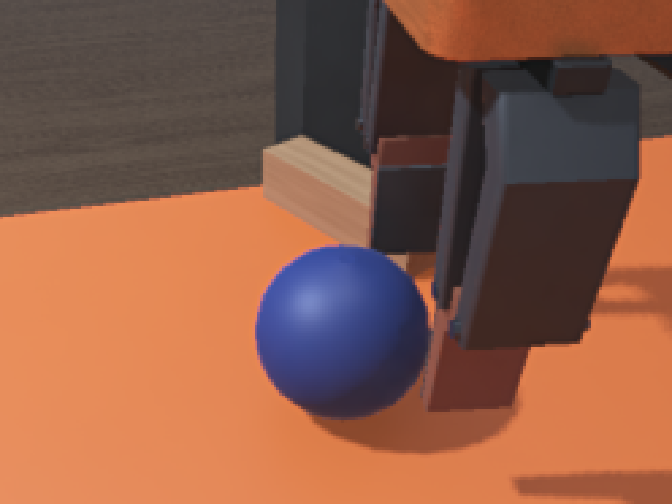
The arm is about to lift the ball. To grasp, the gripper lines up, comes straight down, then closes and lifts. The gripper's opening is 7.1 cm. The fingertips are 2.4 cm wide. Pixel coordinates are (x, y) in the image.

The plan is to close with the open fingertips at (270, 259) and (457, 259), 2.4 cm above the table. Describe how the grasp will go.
The fingers miss it, and close on air.
